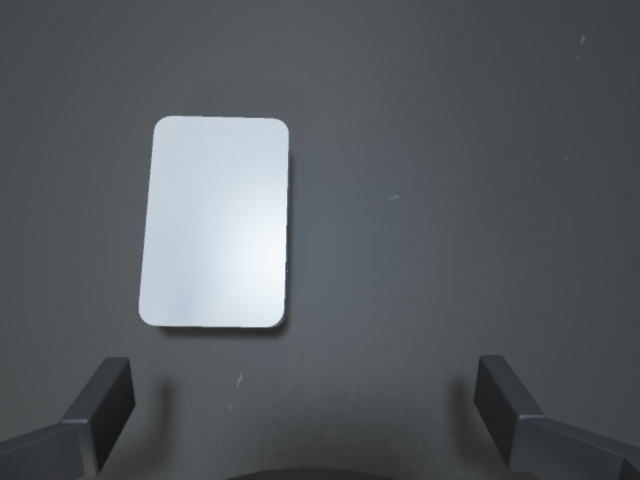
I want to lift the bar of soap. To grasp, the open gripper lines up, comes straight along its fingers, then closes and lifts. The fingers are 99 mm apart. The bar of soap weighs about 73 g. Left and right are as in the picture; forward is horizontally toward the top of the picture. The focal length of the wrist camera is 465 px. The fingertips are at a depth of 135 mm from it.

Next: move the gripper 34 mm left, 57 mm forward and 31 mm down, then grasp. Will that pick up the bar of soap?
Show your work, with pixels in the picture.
Open fingertips: (84, 214) and (348, 215)
Their height above the table: 18 mm
Way in: clear.
The fingers overlap it by 10 mm from their tips.
Width at the pads: 50 mm
Once gripped, the pads press on it head-on.
Weight: about 73 g
Center of mass: (222, 224)
The pads can hold that.
Answer: Yes.

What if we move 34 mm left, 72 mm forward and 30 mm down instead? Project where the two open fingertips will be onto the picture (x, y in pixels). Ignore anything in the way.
(86, 175) and (348, 176)

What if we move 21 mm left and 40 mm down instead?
(114, 370) and (381, 368)

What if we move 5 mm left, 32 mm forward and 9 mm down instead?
(134, 272) and (442, 272)
